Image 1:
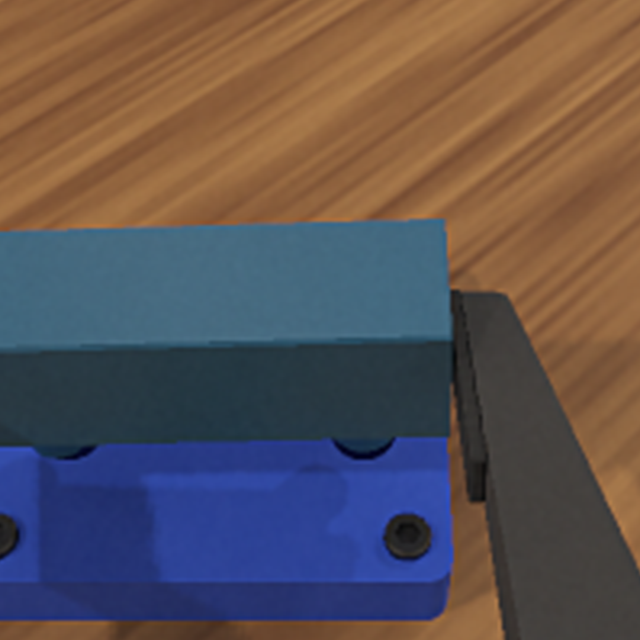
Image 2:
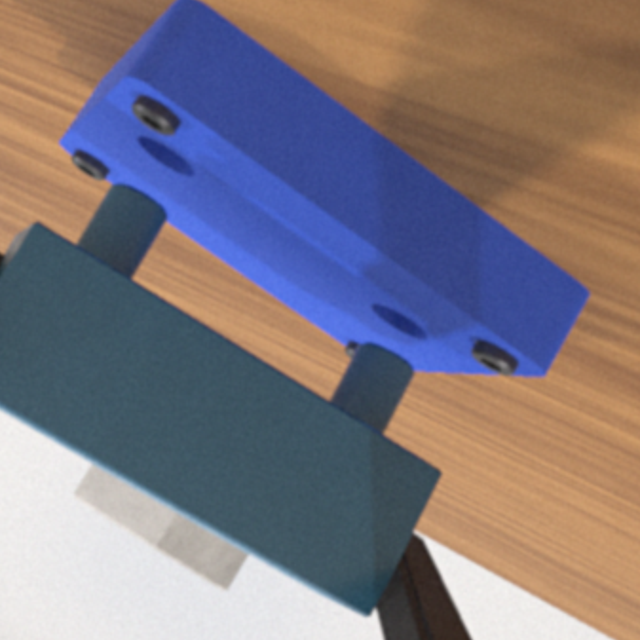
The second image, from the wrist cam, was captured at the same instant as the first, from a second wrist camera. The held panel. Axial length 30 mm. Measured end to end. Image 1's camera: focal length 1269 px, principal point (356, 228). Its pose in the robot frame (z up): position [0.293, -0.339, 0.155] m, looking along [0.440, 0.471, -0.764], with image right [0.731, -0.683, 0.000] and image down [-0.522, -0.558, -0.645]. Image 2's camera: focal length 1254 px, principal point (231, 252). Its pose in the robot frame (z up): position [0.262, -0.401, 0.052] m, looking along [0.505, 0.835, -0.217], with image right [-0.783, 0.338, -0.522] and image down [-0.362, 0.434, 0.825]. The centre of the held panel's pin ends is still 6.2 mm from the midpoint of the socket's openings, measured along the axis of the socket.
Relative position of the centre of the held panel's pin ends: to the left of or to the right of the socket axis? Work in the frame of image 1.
left
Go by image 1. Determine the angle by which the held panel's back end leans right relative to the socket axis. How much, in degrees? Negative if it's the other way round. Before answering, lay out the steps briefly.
Leading end at (212, 429)
30 mm back along its center line: (175, 285)
If it were straight, that would be at (188, 282)
The difference has a component of 12.9 px left
At about 9.45 px/mm, that's 12.9 / 9.45 = 1.4 mm
Its back end leans asin(1.4 / 30) = 3° that way, so its leading end points right
Answer: -3
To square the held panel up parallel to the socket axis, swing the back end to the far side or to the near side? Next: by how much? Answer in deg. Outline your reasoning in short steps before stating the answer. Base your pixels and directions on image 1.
Leading end at (212, 429)
30 mm back along its center line: (175, 285)
If it were straight, that would be at (188, 282)
The difference has a component of 0.7 px to the near side
At about 7.34 px/mm, that's 0.7 / 7.34 = 0.1 mm
Its back end leans asin(0.1 / 30) = 0° that way
Answer: 0°
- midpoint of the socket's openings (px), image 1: (217, 431)
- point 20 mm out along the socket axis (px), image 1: (203, 343)
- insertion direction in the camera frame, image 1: [0.00, 0.64, 0.76]
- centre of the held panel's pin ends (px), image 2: (268, 278)
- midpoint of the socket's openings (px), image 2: (285, 241)
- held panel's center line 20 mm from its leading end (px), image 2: (190, 418)
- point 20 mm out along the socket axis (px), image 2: (203, 371)
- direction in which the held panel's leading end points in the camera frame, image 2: [0.48, -0.85, 0.22]
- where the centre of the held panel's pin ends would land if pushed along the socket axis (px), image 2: (293, 238)
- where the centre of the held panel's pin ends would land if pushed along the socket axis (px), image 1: (216, 454)
